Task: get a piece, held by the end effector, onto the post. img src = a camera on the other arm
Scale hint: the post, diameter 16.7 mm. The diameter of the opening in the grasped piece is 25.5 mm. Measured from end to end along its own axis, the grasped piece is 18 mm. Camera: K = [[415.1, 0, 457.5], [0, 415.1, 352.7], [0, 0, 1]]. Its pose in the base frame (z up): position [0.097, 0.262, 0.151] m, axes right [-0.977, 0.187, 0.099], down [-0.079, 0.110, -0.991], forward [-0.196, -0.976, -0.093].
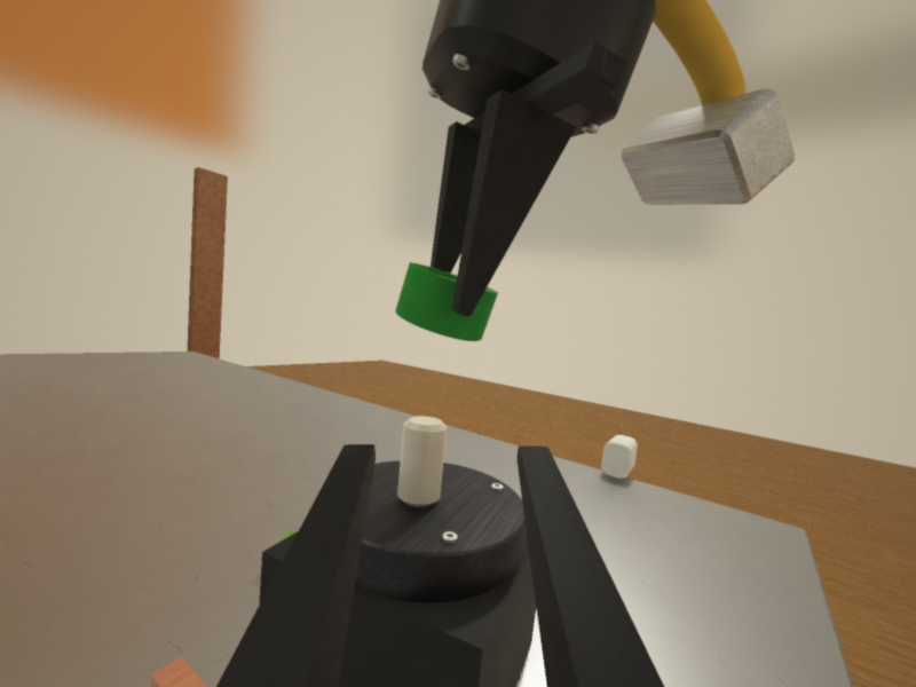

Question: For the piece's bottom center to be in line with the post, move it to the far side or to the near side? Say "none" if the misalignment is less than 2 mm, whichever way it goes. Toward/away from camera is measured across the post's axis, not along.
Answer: Far side

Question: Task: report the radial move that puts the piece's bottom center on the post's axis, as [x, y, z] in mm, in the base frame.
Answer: [0.8, -5.1, 0.0]

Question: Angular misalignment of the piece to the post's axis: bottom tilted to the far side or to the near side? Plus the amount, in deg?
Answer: Far side, 9°

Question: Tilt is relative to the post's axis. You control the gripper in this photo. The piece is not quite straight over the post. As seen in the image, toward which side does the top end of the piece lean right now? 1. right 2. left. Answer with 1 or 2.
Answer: 1

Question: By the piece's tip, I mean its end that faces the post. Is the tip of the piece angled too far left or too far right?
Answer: Too far left

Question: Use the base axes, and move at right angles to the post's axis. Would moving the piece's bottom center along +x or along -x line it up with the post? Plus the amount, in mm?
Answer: +x, 0.8 mm

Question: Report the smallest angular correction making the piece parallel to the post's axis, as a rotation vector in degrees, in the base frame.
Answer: [11, 11, 0]
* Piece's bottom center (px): (438, 324)
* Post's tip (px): (425, 420)
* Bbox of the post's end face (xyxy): [409, 416, 442, 425]
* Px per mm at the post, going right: 2.6
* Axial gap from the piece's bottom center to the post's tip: 37.6 mm
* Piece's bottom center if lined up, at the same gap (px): (434, 323)
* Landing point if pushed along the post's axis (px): (429, 424)
